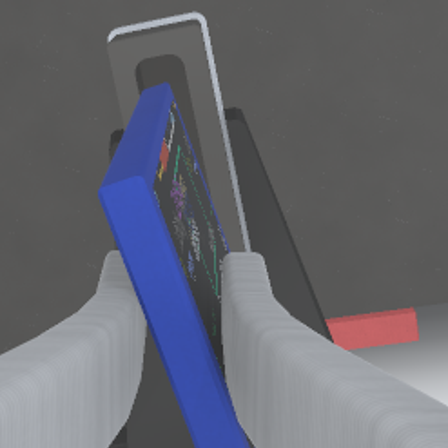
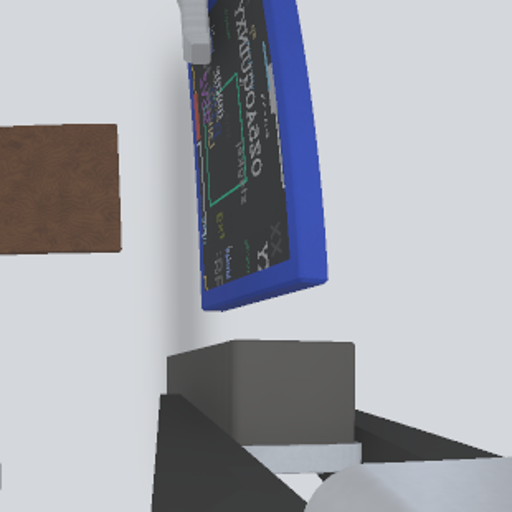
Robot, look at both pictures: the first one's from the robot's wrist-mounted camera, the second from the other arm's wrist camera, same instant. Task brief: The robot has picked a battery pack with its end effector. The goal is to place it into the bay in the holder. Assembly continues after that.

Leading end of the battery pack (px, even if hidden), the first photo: [192, 188]
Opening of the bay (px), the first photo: [180, 169]
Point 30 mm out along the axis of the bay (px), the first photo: [177, 203]
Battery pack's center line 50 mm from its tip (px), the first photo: [188, 263]
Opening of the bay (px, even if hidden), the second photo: [242, 350]
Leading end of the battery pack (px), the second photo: [255, 299]
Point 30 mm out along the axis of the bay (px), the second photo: [239, 225]
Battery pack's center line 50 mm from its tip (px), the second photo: [242, 102]
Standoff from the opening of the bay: 11.9 mm
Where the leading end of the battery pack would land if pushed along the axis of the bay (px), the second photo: [256, 350]
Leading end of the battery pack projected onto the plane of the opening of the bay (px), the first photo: [192, 175]
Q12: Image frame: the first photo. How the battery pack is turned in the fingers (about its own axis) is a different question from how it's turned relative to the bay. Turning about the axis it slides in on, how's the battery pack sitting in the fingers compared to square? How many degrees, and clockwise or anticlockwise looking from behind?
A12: 20 degrees anticlockwise
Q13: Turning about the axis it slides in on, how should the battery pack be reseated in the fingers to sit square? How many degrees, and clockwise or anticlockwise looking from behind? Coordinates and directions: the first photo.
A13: 20 degrees clockwise
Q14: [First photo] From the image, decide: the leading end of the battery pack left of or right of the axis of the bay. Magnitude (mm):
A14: Right, 3.3 mm
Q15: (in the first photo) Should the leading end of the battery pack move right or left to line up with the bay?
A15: Left
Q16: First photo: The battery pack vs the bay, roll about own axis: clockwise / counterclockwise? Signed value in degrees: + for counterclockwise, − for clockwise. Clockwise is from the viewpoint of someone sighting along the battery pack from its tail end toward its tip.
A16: 8
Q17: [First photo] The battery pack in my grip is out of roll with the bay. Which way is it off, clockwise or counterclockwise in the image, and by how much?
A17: Counterclockwise, by 8°.
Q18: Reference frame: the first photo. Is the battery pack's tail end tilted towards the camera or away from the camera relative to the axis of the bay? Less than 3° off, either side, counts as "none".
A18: none
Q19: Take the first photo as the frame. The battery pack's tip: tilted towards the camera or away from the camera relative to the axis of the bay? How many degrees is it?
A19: 0°
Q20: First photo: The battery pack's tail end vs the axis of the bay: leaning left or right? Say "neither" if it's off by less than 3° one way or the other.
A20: neither
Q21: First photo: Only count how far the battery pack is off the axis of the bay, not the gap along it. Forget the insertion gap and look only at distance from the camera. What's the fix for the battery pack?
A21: Move it toward the camera.
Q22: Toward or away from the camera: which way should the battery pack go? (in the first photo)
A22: Toward the camera
